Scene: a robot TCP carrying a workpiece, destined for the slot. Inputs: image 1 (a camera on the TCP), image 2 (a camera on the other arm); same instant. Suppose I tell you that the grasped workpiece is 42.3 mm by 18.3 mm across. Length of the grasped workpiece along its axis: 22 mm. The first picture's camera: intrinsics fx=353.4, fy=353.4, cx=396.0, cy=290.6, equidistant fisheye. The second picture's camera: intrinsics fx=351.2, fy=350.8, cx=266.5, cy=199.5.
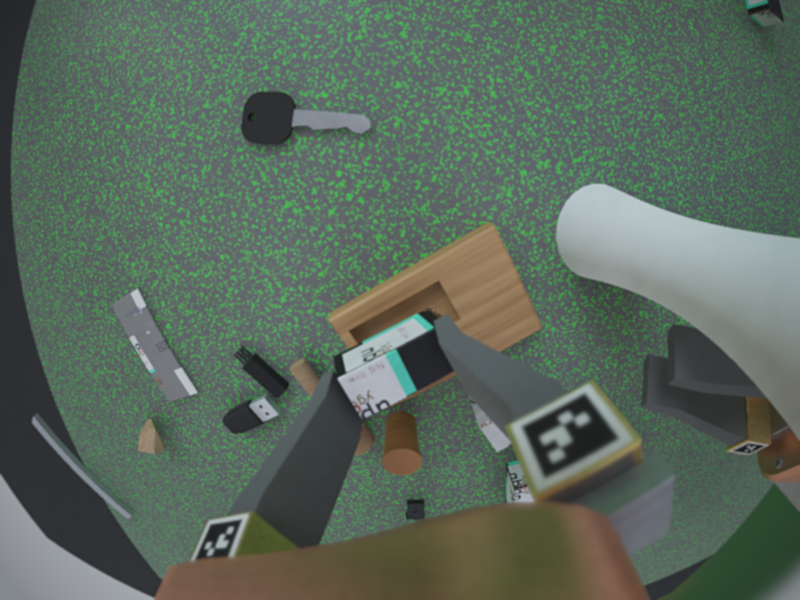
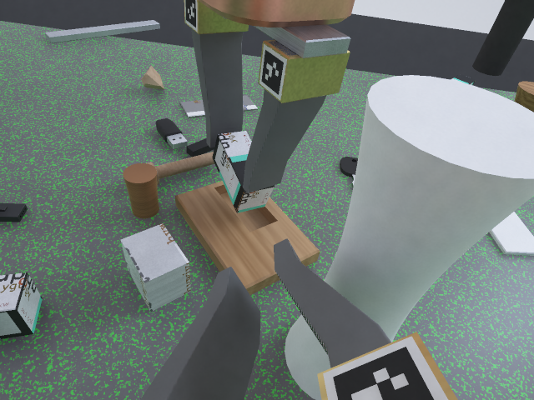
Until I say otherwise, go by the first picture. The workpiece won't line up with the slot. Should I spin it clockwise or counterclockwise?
Spin it 7° counterclockwise.
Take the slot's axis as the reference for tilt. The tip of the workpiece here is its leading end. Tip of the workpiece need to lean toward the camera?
Yes
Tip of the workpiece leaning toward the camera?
No
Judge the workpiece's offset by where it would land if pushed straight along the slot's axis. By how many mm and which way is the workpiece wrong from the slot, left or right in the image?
5.6 mm left
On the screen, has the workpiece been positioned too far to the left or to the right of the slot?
It has been positioned too far to the left.
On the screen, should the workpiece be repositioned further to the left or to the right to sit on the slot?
It should be repositioned further to the right.
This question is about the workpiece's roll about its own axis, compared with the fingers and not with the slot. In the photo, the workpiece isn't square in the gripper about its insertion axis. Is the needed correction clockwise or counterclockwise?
Counterclockwise
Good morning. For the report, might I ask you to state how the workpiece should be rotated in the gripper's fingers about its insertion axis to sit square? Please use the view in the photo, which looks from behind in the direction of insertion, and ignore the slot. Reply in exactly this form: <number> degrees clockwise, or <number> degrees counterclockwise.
5 degrees counterclockwise
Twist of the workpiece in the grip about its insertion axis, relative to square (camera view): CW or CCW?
CW
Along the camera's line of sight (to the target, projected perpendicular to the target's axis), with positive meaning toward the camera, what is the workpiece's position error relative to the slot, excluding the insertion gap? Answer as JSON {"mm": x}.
{"mm": -5.3}
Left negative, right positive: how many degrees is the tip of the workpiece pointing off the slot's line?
-13°
